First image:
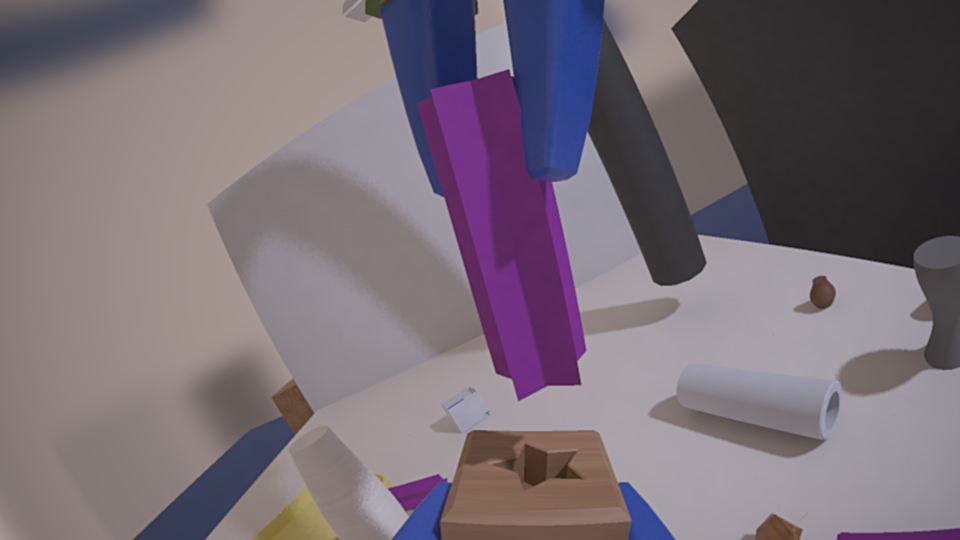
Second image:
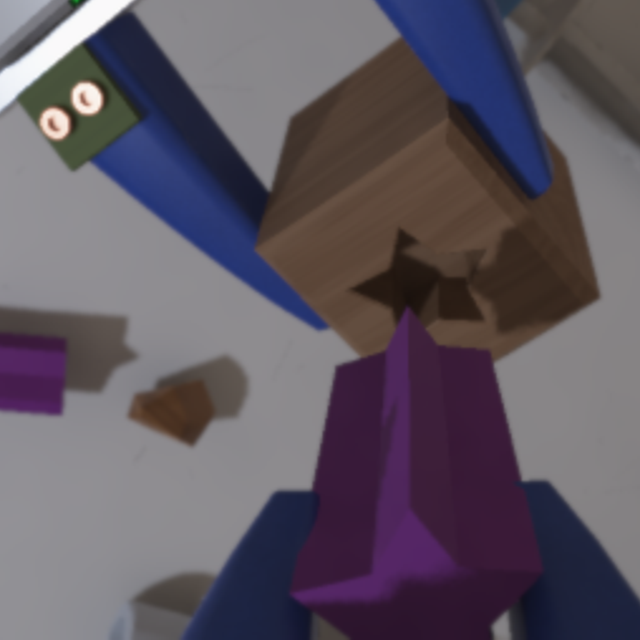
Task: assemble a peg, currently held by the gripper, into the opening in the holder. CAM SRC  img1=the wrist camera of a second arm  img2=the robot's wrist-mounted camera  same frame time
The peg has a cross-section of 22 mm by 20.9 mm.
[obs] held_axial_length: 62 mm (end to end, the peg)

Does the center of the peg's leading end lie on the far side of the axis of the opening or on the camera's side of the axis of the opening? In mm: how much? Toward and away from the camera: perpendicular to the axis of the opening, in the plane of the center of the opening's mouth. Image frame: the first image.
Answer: 2.1 mm to the camera's side
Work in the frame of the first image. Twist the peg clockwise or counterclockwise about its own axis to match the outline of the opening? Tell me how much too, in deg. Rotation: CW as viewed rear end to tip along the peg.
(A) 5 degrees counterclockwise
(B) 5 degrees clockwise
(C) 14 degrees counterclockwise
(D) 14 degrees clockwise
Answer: C
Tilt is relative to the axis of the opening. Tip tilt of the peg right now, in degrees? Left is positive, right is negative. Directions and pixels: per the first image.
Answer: -12°
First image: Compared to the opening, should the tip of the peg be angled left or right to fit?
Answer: Left.
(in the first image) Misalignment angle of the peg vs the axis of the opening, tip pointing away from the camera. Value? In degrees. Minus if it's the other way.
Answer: +15
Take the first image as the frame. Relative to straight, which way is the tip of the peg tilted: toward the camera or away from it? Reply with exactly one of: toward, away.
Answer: away
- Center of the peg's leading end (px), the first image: [543, 370]
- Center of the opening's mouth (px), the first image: [540, 463]
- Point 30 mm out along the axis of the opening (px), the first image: [543, 350]
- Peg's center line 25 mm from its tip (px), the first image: [518, 268]
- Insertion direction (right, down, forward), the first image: [0.01, 1.00, 0.07]
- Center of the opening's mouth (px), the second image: [425, 289]
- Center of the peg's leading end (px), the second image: [415, 381]
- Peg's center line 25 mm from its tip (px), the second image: [416, 452]
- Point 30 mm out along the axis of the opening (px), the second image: [423, 409]
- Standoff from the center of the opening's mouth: 25.7 mm
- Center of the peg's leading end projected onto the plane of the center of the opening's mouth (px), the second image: [417, 281]
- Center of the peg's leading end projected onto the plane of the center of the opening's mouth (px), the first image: [540, 468]
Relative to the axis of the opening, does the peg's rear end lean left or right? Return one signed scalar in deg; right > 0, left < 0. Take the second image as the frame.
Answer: +1
